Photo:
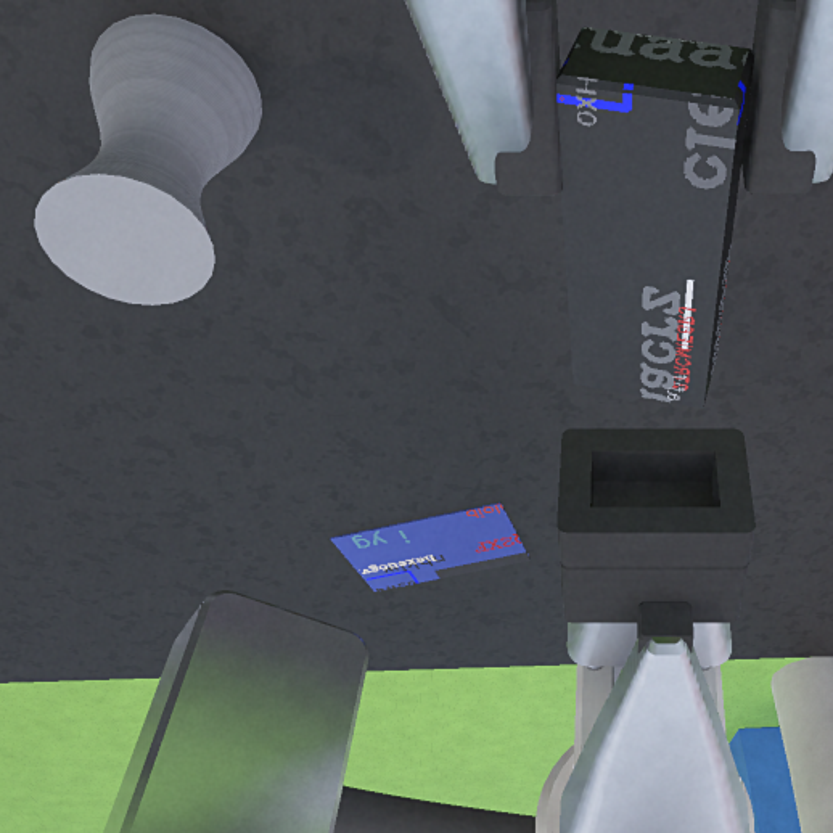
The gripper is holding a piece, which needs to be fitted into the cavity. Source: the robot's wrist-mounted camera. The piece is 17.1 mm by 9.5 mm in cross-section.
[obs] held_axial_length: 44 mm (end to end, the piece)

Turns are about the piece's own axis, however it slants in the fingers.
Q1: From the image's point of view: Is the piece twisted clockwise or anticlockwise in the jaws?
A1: Clockwise
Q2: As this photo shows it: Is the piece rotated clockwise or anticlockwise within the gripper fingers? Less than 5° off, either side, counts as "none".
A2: Clockwise
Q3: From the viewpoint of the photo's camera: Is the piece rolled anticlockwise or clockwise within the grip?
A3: Clockwise
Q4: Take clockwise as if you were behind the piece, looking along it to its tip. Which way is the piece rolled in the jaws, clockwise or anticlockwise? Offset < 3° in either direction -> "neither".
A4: Clockwise
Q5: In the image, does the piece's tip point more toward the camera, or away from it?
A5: Away
